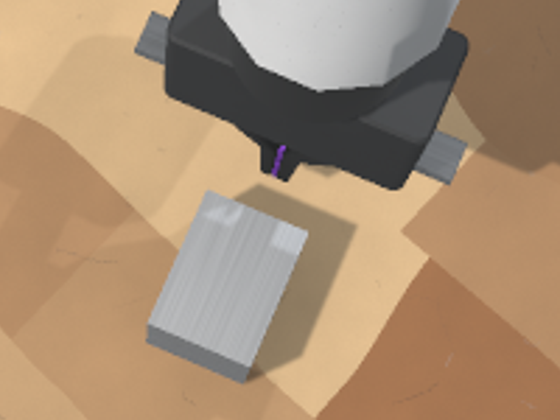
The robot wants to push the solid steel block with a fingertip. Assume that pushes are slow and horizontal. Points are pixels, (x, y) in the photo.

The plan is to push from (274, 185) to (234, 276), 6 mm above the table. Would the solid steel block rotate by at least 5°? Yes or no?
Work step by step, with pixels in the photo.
In the photo, it goes mostly down.
The center of mass is at (225, 288). Projected to the push's height, it's at (223, 295).
The push's line passes through the center of mass.
Pushing down, through the center of mass, slides it with almost no turn.
Answer: No
